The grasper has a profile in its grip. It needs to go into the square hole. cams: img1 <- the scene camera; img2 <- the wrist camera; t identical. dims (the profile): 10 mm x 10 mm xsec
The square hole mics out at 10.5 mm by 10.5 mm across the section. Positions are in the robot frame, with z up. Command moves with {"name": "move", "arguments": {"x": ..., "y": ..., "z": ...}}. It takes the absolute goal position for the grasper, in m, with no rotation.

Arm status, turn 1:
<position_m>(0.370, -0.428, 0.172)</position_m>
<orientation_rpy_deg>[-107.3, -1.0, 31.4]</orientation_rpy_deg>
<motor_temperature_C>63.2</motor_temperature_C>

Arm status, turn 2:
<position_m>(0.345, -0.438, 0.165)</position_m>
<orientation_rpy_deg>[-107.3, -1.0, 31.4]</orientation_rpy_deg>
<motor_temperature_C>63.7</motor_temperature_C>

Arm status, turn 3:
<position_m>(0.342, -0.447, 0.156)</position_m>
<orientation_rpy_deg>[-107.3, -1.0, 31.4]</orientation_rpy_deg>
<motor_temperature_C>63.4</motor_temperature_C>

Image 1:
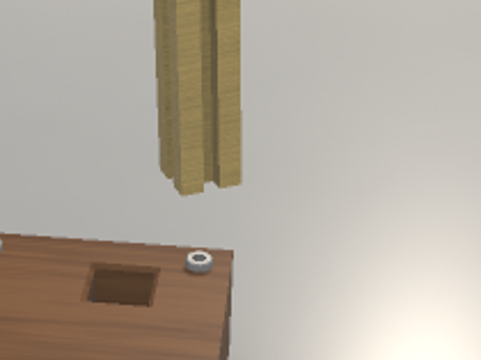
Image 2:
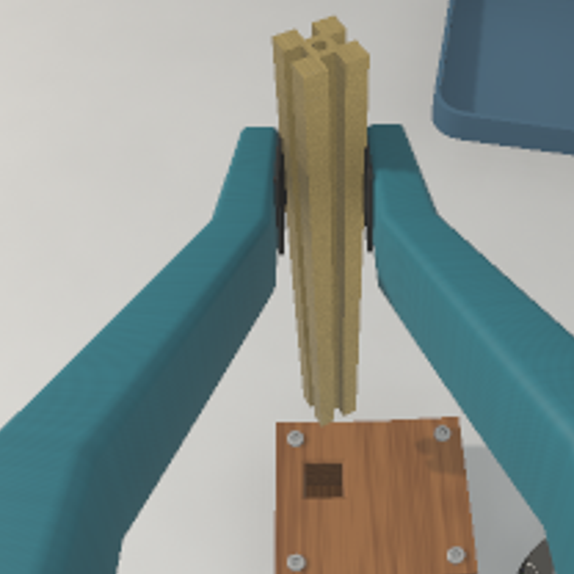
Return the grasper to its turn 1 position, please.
{"name": "move", "arguments": {"x": 0.370, "y": -0.428, "z": 0.172}}
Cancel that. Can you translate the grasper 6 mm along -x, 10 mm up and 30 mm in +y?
{"name": "move", "arguments": {"x": 0.336, "y": -0.417, "z": 0.166}}
